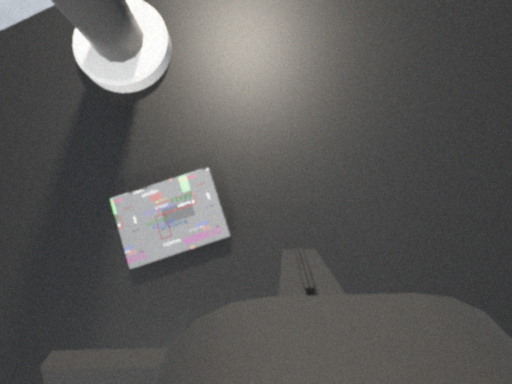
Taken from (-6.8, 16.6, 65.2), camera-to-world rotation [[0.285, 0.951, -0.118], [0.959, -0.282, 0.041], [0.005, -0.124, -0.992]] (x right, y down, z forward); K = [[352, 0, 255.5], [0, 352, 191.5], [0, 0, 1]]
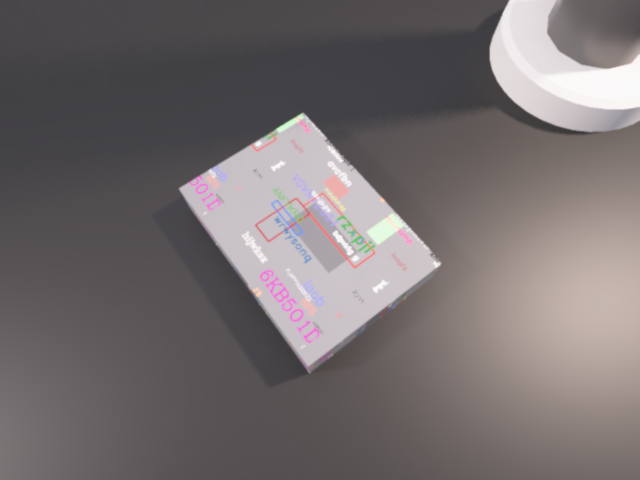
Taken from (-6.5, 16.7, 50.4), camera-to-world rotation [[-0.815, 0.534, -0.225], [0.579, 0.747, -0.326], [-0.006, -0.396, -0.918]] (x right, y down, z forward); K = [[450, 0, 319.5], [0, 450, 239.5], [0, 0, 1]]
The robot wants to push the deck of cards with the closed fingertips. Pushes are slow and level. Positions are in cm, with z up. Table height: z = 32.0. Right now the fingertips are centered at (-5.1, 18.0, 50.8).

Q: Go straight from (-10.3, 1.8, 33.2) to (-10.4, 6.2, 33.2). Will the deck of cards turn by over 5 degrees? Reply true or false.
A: false
